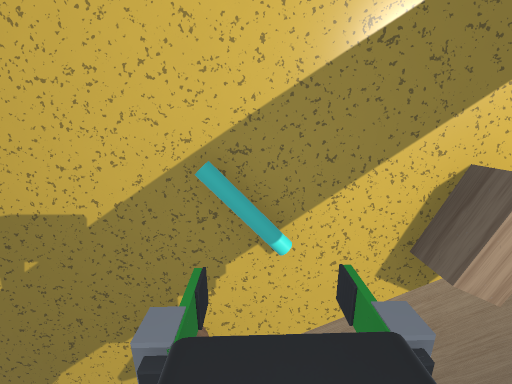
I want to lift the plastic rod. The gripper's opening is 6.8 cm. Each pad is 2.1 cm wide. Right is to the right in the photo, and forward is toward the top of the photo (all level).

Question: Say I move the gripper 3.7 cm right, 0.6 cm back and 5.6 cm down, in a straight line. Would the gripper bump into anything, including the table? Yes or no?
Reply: No
